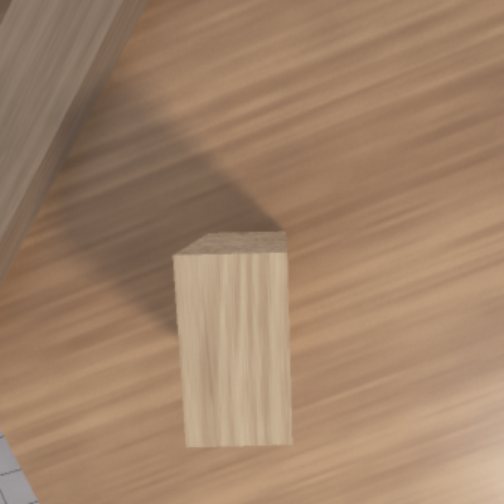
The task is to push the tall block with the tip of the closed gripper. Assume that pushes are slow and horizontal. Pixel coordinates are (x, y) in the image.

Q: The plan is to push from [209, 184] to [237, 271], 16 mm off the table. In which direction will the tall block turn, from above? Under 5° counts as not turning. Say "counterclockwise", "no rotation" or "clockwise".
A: no rotation
